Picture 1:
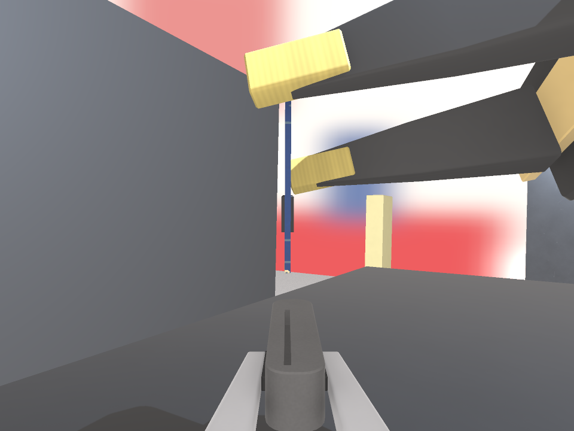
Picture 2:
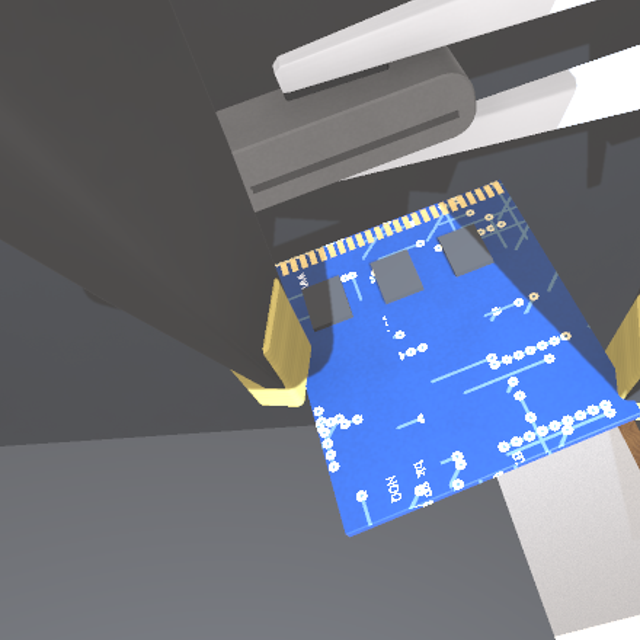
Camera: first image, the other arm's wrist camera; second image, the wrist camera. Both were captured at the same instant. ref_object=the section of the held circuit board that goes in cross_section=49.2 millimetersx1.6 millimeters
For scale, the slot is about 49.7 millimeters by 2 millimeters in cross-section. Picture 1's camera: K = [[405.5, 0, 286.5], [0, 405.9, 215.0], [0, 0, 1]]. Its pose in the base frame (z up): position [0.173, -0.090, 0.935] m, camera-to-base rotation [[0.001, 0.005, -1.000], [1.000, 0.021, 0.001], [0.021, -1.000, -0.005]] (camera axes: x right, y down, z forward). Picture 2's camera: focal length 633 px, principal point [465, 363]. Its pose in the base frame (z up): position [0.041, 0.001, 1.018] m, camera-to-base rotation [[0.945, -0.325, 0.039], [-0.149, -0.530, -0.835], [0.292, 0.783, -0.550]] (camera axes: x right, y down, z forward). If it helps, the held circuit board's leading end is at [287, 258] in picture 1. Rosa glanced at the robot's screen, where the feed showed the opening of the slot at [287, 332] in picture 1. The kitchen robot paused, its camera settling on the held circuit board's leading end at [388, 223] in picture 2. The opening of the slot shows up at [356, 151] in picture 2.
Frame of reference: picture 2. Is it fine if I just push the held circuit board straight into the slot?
Yes. It's lined up and straight, so slide it straight in.
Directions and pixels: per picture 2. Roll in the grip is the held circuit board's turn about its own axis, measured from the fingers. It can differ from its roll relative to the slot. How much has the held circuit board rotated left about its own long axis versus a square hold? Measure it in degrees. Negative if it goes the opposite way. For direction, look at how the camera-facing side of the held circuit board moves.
11
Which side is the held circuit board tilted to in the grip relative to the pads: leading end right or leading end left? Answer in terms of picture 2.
Left
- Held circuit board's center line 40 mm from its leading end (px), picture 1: [287, 134]
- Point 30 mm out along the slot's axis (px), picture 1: [287, 242]
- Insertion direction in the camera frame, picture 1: [0.00, 1.00, 0.07]
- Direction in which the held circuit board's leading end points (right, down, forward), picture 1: [0.00, 1.00, 0.06]
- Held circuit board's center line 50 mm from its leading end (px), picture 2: [476, 426]
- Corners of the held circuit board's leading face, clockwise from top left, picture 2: [275, 263], [497, 179], [498, 185], [278, 268]
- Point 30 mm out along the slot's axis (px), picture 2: [396, 241]
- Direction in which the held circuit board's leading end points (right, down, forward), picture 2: [-0.35, -0.77, 0.53]
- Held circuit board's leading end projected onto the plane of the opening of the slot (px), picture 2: [356, 151]
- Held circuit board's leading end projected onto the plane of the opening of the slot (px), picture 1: [287, 332]
